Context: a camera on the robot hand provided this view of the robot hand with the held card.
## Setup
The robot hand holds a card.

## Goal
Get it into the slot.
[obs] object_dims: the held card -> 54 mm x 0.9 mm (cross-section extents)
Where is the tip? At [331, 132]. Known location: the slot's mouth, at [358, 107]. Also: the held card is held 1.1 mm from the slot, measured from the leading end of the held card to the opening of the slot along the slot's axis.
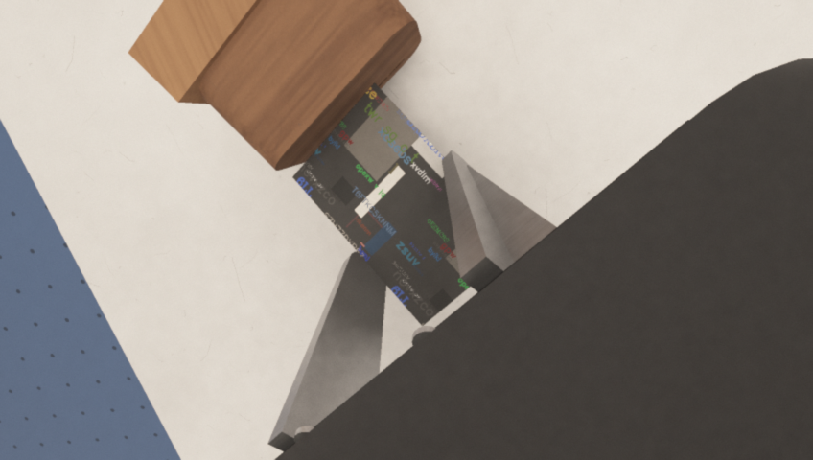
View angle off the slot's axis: 80°
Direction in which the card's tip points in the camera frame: [-0.66, -0.74, 0.09]
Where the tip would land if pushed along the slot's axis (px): [329, 130]
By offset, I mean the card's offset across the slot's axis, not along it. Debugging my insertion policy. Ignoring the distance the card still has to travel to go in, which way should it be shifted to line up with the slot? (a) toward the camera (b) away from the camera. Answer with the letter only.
b
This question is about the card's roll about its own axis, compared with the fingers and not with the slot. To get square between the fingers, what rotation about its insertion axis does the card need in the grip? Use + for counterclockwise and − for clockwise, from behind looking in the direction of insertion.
4°
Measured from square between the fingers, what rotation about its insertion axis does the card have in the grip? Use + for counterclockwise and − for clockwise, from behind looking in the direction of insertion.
-4°
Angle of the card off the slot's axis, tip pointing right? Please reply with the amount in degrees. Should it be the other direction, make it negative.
1
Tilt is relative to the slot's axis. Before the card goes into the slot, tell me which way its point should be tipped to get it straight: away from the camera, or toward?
Toward
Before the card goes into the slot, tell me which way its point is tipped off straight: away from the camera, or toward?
Away
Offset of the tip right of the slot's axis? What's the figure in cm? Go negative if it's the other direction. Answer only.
-1.6
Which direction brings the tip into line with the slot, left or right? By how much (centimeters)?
Right, 1.6 cm
